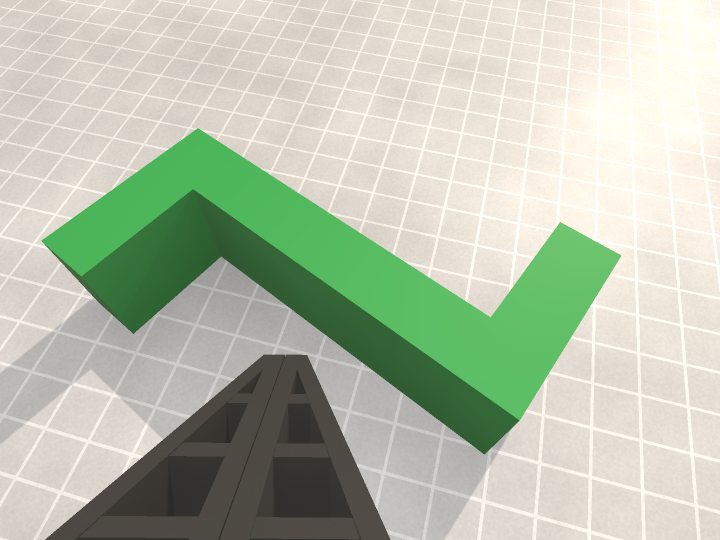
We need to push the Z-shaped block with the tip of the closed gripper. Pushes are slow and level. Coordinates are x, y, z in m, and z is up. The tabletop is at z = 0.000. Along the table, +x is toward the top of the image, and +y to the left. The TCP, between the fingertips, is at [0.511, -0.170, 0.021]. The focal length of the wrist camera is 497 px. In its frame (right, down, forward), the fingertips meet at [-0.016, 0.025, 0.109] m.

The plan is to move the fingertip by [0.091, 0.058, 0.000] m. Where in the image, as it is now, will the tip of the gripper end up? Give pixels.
[123, 104]

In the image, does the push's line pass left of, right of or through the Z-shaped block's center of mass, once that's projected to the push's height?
Left of it

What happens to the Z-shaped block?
It slides, and turns clockwise by about 20° (seen from above).
